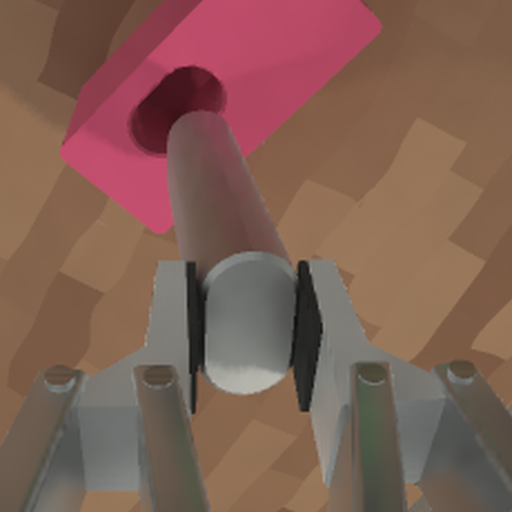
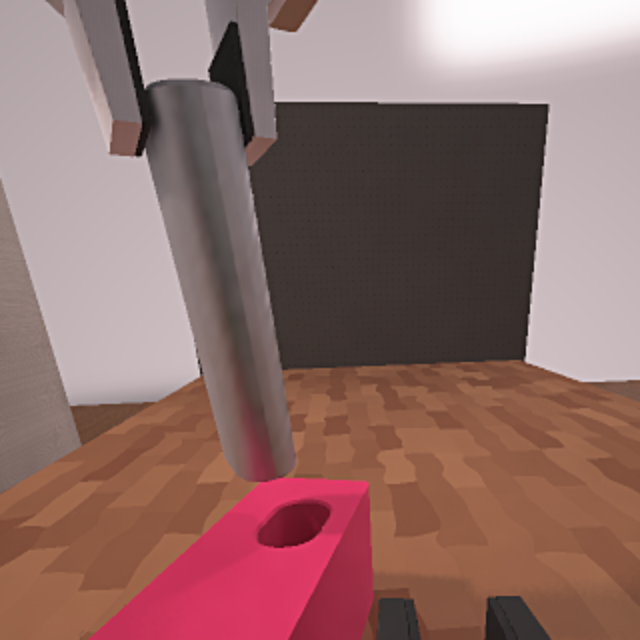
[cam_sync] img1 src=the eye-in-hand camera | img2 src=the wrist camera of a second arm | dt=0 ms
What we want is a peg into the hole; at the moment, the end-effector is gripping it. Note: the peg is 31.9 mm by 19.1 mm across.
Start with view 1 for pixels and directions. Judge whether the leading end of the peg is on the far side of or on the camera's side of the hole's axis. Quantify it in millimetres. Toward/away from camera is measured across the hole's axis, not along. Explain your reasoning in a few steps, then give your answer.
View 1: tip at x=199, y=161, hole at x=176, y=112
View 2: tip at x=260, y=461, hole at x=294, y=520
Let g be the gap along the axis, d the offset away from view 1's camera, and s the offset to the right in view 1
s ≈ 7.0 mm
In view 1 it looks 14.1 mm out along the axis: 0.38 g + 0.93 d - 0.03 s = 14.1
In view 2 it looks 20.8 mm out along the axis: 0.89 g + 0.43 d - 0.15 s = 20.8
Solving: g = 21.3 mm, d = 6.7 mm
Final answer: far side, 6.7 mm

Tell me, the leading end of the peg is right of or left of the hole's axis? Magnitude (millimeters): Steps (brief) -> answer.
Tip at x=199, y=161, hole at x=176, y=112
Gap along the axis ≈ 21.2 mm
Pushed straight in, it lands at x=199, y=132
Its miss has a component of 22.4 px right
Scale that way ≈ 3.2 px/mm
Offset = 22.4 / 3.2 = 7.0 mm
Final answer: right, 7.0 mm

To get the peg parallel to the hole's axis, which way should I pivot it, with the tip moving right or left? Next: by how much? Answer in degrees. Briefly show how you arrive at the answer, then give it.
Tip at x=199, y=161
50 mm back along its center line: x=221, y=234
If it were straight, that would be at x=201, y=253
The difference has a component of 19.3 px right
At about 4.26 px/mm, that's 19.3 / 4.26 = 4.5 mm
Its rear end leans asin(4.5 / 50) = 5° that way, so its tip points left
Final answer: right, 5°

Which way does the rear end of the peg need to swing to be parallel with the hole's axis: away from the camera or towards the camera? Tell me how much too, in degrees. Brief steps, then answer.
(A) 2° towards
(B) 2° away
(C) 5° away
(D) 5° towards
If it were straight, the peg would be seen about 26° from end-on
It's seen about 21° from end-on
Its rear end leans 26 - 21 = 5° towards the camera, so its tip points away from the camera
Final answer: C

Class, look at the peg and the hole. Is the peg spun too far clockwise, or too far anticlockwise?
anticlockwise

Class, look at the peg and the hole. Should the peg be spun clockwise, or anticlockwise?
clockwise

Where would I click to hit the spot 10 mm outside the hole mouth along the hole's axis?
x=176, y=124

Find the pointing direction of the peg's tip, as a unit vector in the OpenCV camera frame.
[-0.06, -0.40, 0.91]

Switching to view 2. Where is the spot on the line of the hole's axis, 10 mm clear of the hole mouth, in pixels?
x=291, y=494

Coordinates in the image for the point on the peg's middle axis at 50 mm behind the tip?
x=225, y=299

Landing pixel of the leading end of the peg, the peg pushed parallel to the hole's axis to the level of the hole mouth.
x=268, y=518
